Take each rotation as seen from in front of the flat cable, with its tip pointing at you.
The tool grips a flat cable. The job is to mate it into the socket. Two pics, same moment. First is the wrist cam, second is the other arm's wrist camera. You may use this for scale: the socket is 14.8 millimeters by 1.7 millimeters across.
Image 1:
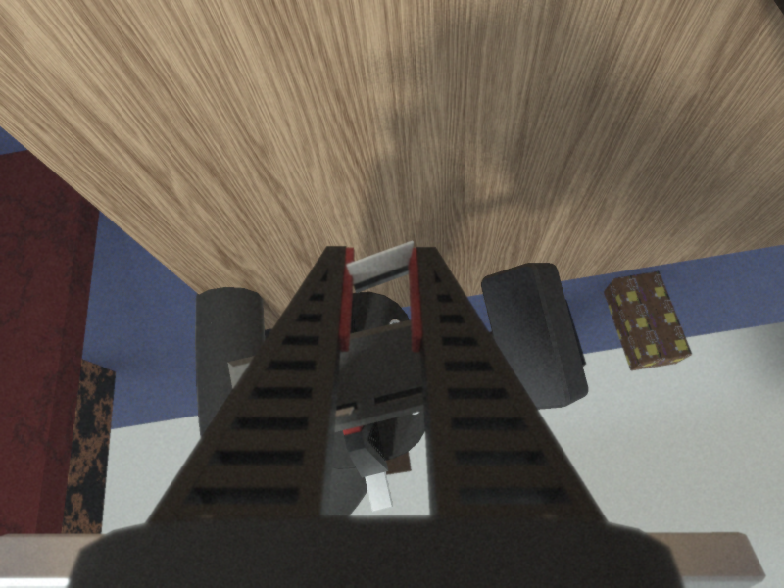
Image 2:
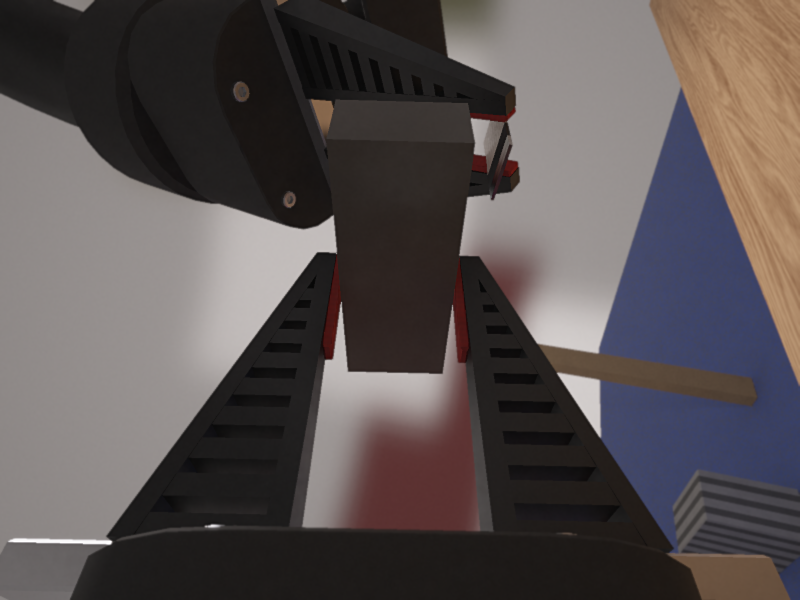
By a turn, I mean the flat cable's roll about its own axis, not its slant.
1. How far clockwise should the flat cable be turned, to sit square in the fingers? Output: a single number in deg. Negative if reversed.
-21
